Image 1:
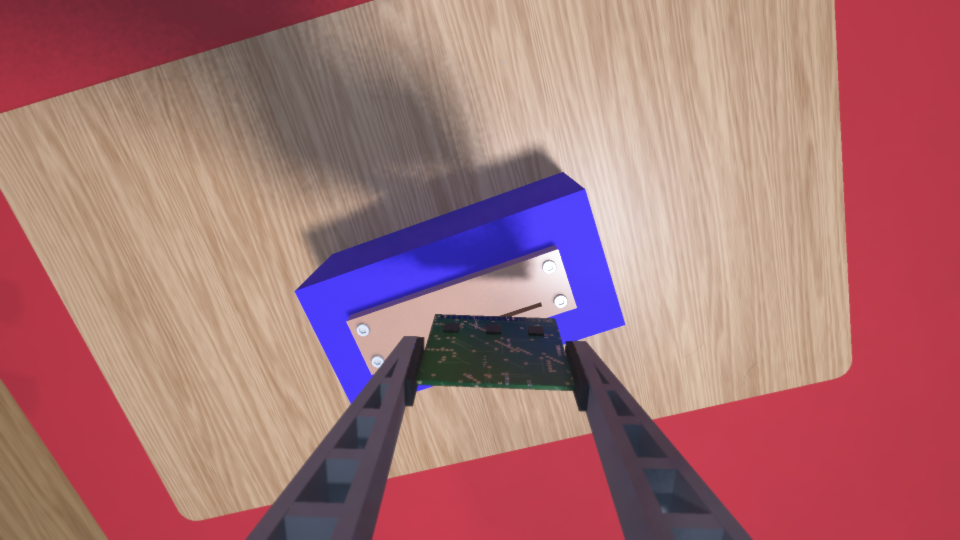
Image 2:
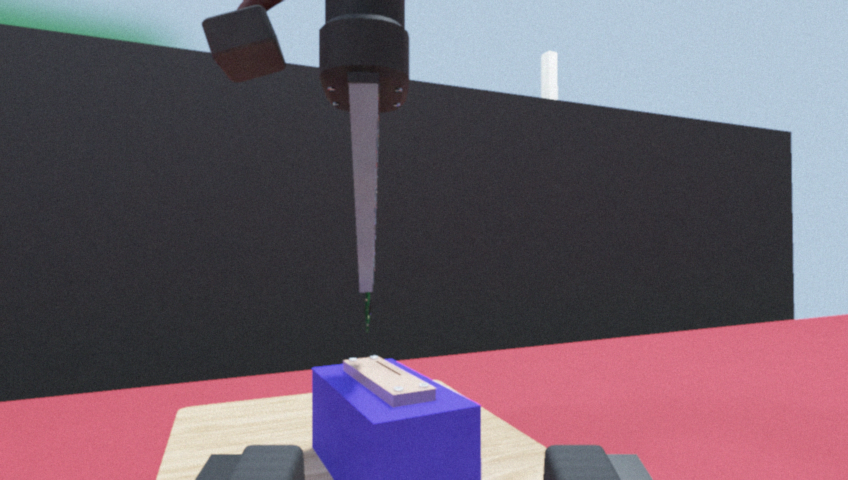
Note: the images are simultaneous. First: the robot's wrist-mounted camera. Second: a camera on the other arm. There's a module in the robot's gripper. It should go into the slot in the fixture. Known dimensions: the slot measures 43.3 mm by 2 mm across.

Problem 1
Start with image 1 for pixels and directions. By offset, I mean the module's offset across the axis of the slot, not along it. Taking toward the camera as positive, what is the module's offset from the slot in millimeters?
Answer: 12.9 mm
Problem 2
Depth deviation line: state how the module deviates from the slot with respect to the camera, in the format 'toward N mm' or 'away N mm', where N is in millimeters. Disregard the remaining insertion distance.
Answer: toward 12.9 mm
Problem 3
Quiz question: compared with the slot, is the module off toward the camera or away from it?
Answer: Toward it
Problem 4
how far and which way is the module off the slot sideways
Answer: 1.2 mm right
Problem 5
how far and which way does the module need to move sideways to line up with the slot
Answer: 1.2 mm left
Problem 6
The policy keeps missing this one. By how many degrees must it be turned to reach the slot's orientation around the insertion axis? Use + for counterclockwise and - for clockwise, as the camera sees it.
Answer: 21°
